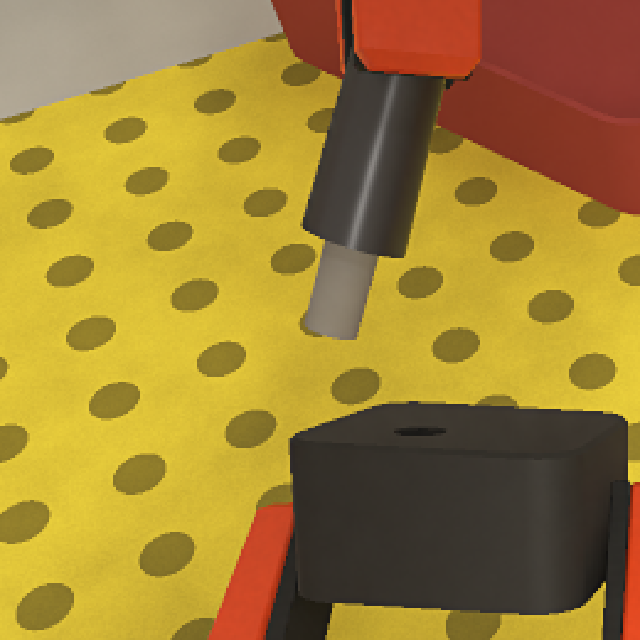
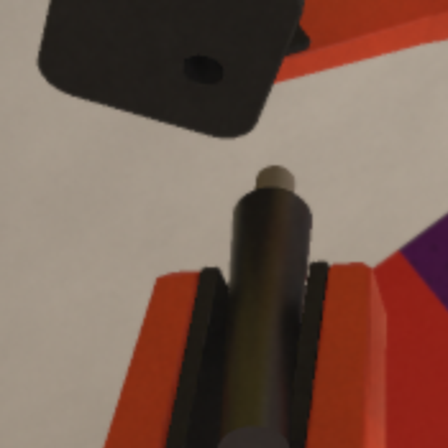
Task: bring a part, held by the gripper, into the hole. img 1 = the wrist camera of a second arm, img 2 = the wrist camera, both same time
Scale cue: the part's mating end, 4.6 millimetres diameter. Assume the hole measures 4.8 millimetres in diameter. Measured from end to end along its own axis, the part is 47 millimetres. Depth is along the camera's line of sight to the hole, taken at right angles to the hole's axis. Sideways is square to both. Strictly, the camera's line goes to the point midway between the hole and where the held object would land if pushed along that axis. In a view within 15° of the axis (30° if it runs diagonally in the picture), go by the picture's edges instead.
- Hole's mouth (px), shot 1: x=420, y=431
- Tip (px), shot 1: x=330, y=331
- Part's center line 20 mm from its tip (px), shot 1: x=386, y=114
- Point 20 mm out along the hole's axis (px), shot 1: x=412, y=230
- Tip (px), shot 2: x=275, y=180
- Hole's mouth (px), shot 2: x=202, y=71
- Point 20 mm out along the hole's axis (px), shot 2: x=174, y=194
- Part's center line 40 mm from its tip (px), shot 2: x=258, y=398
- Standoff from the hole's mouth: 1.1 cm
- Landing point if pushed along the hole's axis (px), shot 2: x=286, y=116
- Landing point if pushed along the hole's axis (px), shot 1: x=337, y=450
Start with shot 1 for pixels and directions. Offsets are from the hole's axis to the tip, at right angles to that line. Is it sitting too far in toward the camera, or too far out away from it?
Too far in toward the camera
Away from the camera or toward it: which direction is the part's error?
Toward the camera.
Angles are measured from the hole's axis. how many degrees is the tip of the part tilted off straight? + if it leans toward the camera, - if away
-7°
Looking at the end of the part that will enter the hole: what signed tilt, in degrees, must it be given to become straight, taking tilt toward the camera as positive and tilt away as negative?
7°
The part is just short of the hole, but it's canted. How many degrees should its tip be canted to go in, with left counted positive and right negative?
-16°
